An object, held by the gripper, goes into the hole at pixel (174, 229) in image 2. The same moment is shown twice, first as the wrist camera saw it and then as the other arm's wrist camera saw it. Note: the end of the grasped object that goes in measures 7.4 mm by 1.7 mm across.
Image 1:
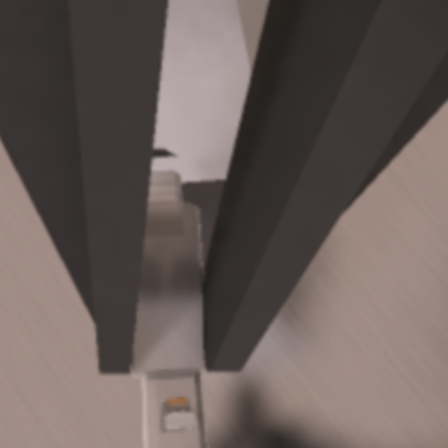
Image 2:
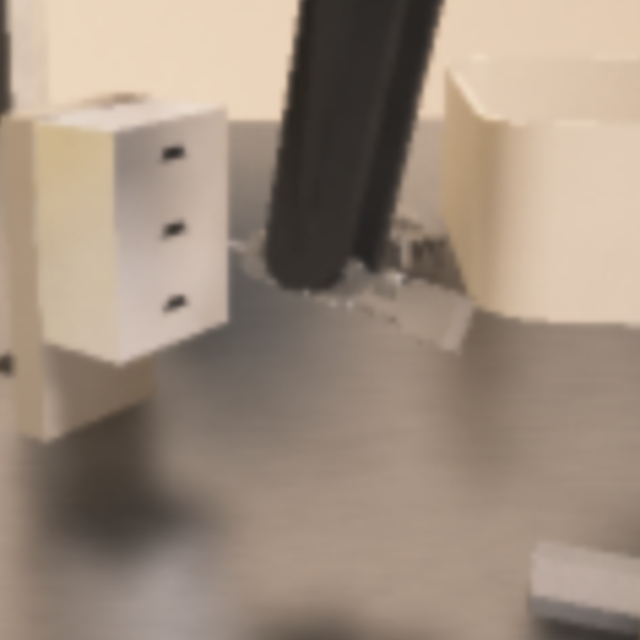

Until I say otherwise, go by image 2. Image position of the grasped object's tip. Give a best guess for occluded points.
(232, 243)
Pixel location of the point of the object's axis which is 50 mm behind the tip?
(440, 317)
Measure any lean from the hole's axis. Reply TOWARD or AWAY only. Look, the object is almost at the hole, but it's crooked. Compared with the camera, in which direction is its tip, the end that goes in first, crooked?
TOWARD
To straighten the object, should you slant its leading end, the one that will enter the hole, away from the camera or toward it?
away
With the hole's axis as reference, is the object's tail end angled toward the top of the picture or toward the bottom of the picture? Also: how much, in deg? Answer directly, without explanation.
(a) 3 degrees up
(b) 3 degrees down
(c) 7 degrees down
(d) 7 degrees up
c
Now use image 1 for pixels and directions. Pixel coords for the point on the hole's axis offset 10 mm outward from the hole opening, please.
(114, 151)
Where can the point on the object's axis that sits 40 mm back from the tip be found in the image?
(174, 436)
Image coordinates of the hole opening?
(120, 86)
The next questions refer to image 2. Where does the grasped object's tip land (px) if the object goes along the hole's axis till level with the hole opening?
(192, 235)
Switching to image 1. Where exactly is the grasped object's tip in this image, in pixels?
(158, 172)
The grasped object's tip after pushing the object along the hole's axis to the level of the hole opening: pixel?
(164, 94)
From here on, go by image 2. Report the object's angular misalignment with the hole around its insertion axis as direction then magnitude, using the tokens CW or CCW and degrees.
CW 24
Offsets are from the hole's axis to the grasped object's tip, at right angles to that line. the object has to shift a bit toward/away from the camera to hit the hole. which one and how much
toward, 6.9 mm
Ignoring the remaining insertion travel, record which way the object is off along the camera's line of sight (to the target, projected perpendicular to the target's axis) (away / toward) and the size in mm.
Away, 6.9 mm
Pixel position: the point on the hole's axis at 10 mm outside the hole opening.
(208, 235)
